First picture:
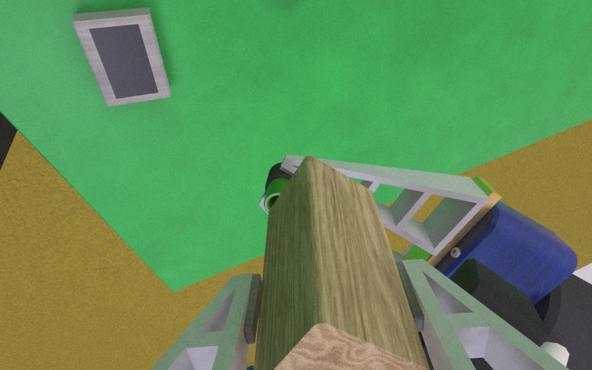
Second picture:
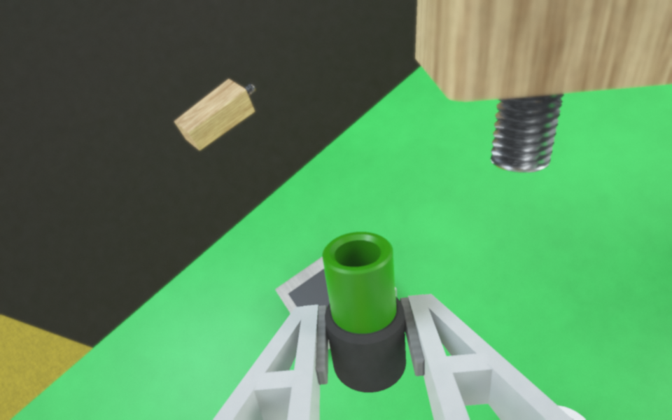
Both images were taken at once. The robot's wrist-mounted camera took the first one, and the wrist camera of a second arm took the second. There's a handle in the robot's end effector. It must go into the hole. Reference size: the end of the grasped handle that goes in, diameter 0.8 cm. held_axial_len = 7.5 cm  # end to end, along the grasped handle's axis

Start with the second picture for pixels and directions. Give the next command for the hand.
Shift the handle 25.1 mm left. Then push it straight in.
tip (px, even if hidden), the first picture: [318, 185]
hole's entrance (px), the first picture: [278, 205]
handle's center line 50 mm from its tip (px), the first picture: [327, 281]
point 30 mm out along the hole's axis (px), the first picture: [270, 247]
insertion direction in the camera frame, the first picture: [0.05, -0.46, 0.89]
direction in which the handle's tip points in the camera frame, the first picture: [0.01, -0.46, 0.89]
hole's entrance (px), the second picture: [357, 249]
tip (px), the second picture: [519, 161]
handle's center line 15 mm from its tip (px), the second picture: [537, 49]
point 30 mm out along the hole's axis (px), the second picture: [338, 77]
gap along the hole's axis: 16.4 mm
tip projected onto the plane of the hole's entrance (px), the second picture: [507, 255]
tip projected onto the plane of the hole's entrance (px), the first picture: [317, 167]
